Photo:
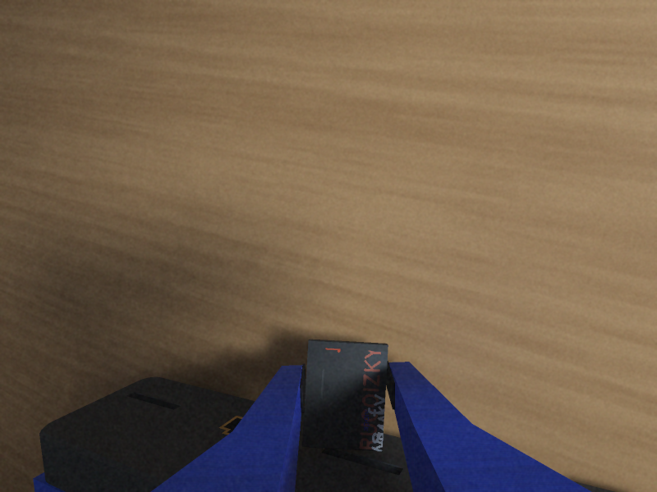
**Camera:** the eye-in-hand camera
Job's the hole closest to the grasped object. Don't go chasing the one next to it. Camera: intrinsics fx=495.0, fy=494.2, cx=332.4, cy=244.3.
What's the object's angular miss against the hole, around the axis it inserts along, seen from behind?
29 degrees counterclockwise
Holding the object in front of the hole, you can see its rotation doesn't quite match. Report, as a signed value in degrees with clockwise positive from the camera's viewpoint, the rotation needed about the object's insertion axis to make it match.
+29 degrees
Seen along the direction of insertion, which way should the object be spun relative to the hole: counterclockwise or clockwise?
It should be spun clockwise.
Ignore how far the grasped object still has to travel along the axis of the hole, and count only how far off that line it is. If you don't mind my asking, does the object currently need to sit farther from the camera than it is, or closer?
closer
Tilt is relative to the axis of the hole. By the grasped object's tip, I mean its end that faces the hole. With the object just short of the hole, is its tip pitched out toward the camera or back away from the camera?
Out toward the camera
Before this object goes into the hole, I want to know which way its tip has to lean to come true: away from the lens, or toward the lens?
Away from the lens
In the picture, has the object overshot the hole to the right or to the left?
It has overshot to the left.
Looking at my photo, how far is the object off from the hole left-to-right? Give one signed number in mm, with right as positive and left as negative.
-5.4 mm
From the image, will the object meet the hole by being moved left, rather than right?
No
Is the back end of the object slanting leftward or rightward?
It slants rightward.
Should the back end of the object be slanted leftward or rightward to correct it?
It should be slanted leftward.
